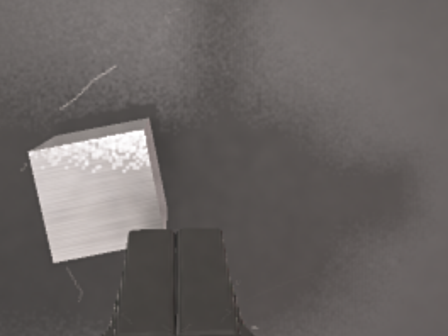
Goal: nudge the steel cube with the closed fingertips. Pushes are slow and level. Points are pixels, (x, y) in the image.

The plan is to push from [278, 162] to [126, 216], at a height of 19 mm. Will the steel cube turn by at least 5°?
Yes.
